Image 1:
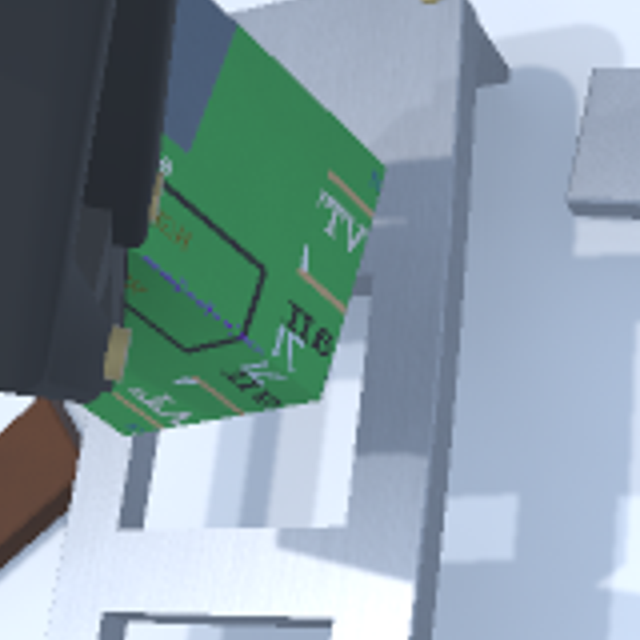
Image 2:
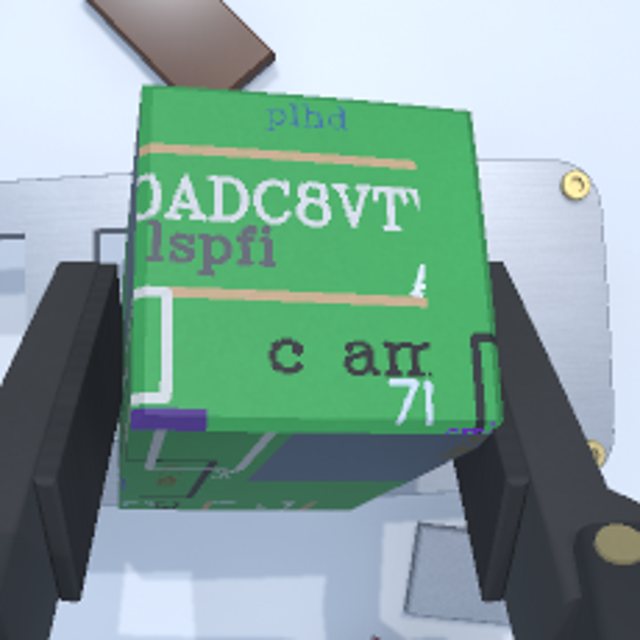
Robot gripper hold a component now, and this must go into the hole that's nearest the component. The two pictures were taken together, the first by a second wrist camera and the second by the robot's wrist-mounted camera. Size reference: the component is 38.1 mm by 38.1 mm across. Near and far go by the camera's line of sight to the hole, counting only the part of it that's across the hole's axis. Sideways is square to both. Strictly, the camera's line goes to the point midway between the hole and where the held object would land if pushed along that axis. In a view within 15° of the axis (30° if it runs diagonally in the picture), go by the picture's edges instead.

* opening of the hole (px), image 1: (243, 404)
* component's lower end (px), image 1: (259, 308)
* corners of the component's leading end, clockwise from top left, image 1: (208, 236), (383, 181), (321, 398), (138, 432)
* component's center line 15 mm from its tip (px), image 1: (187, 249)
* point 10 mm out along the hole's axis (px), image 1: (210, 380)
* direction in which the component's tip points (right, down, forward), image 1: [0.70, 0.53, 0.48]
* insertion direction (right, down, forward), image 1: [0.56, 0.39, 0.73]
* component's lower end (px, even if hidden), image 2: (234, 397)
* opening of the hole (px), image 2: (201, 330)
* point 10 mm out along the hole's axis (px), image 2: (196, 328)
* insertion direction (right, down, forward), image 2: [0.00, 0.06, 1.00]
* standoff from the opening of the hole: 18.7 mm
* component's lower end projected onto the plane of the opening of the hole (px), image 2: (239, 395)
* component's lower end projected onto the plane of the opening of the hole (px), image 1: (318, 359)
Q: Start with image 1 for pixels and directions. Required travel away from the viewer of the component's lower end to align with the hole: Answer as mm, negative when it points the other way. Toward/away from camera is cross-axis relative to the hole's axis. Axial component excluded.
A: 6.0
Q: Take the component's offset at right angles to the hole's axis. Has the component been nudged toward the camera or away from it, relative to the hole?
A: Toward it
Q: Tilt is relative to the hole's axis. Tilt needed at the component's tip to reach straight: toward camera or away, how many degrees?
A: Away, 18°
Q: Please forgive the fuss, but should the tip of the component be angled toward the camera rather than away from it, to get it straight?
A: No
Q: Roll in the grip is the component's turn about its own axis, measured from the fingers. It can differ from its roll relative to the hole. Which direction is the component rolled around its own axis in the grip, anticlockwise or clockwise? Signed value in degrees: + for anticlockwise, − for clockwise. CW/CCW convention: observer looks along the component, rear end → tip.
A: 1
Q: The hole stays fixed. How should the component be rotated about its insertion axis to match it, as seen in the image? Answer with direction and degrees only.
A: counterclockwise 2 degrees
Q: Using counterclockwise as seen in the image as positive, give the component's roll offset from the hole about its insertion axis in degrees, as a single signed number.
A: -2
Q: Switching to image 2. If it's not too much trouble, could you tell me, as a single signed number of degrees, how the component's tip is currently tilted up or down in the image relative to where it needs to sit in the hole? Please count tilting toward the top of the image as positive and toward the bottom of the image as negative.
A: -15°
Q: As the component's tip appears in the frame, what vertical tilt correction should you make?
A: Tip tilted up
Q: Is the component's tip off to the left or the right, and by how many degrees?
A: The left, 11°
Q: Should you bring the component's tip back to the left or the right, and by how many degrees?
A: The right, 11°
